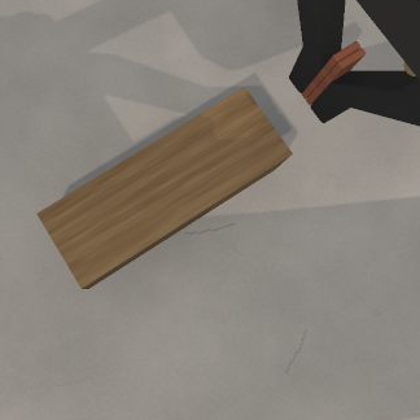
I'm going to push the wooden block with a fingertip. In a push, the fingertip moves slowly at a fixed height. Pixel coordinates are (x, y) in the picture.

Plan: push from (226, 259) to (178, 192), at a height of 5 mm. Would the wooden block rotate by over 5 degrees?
Yes.
